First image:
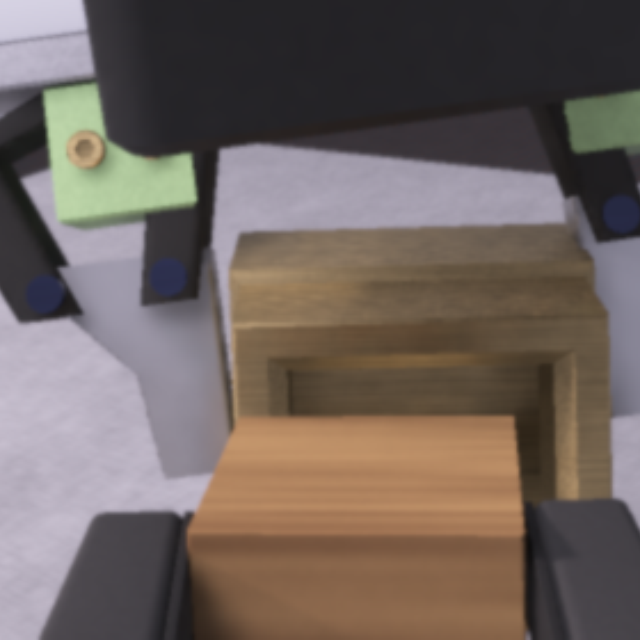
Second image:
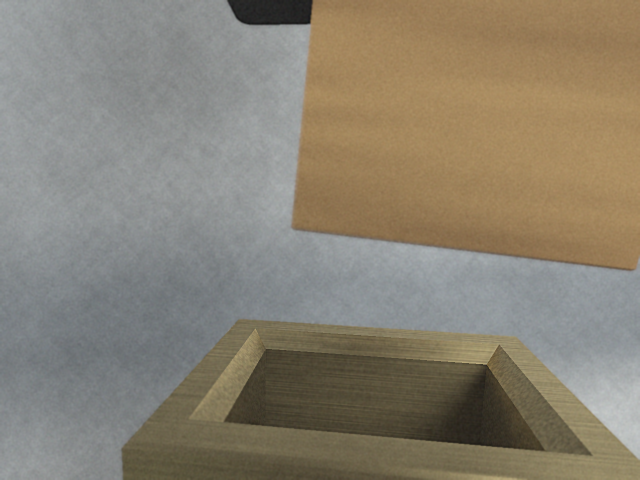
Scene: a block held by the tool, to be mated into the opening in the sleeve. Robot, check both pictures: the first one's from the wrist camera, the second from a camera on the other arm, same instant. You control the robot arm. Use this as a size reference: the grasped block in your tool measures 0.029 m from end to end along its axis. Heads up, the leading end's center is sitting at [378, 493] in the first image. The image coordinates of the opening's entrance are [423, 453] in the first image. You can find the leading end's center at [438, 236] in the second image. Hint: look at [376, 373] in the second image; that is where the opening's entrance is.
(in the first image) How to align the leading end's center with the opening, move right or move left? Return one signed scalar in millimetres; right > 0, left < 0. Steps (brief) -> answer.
Leading end at [378, 493], opening at [423, 453]
Gap along the axis ≈ 15.5 mm
Pushed straight in, it lands at [374, 439]
Its miss has a component of 47.3 px left
Scale that way ≈ 9.37 px/mm
Offset = 47.3 / 9.37 = 5.0 mm
Answer: 5.0
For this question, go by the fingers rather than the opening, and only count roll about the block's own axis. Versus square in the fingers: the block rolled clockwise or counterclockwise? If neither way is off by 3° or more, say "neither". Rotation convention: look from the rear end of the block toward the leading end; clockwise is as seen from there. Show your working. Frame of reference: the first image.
Across its leading end, its midline runs from [242, 493] to [515, 494]
Square in the fingers, that would run from [242, 493] to [515, 494]
So it's rolled about 0°
Answer: neither
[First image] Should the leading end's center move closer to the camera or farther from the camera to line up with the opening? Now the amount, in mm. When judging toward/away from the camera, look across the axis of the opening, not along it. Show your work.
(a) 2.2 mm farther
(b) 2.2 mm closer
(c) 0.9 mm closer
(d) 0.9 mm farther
The first image: leading end at [378, 493], opening at [423, 453]
The second image: leading end at [438, 236], opening at [376, 373]
Let g be the gap along the axis, d the offset away from the first image's camera, and s the offset to the right in the first image
s ≈ -5.1 mm
In the first image it looks 3.1 mm out along the axis: 0.34 g + 0.94 d + 0.04 s = 3.1
In the second image it looks 13.3 mm out along the axis: 0.89 g + 0.44 d - 0.06 s = 13.3
Solving: g = 15.7 mm, d = -2.2 mm
Answer: a
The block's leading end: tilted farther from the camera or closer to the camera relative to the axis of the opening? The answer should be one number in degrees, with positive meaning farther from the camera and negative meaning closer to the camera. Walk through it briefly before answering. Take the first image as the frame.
If it were straight, the block would be seen about 21° from end-on
It's seen about 21° from end-on
Its rear end leans 21 - 21 = 0°
Answer: 0
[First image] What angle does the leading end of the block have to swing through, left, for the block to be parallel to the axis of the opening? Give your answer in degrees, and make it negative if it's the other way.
5
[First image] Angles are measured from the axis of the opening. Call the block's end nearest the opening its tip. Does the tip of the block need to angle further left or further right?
Further left
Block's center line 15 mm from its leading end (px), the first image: [368, 555]
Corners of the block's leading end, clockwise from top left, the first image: [239, 416], [513, 415], [518, 572], [245, 570]
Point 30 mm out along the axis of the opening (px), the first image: [442, 572]
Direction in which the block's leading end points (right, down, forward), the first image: [0.10, -0.06, 0.99]
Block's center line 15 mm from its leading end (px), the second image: [464, 74]
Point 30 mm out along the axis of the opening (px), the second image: [390, 84]
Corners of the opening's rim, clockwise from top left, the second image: [266, 334], [488, 349], [554, 437], [219, 408]
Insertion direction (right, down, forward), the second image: [-0.03, 0.99, 0.15]
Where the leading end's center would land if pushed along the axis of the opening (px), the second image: [427, 385]
